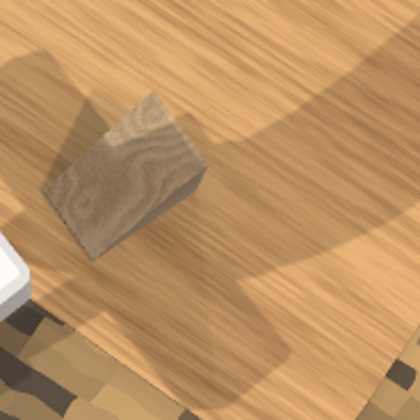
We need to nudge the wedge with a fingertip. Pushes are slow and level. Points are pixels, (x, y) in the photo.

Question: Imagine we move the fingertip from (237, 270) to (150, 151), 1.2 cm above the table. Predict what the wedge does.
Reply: It slides, and turns counterclockwise by about 45° (seen from above).
